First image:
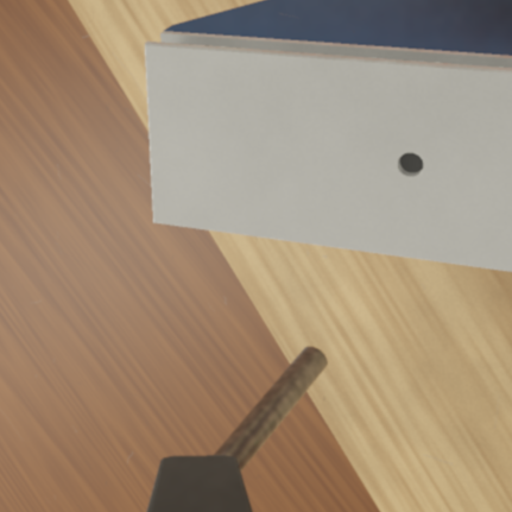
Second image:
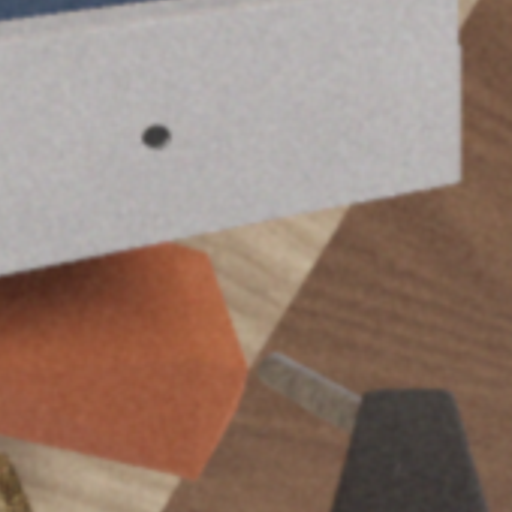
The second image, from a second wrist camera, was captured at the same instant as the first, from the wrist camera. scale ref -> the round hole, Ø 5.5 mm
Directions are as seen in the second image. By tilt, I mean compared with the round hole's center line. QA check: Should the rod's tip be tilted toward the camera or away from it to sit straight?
The tip should be tilted 7° toward the camera.
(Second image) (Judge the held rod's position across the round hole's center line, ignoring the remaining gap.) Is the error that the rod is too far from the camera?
No
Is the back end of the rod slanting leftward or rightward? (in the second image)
It slants rightward.
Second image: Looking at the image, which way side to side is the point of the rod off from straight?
Left
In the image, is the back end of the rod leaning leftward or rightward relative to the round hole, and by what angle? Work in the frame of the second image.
Rightward, 19°
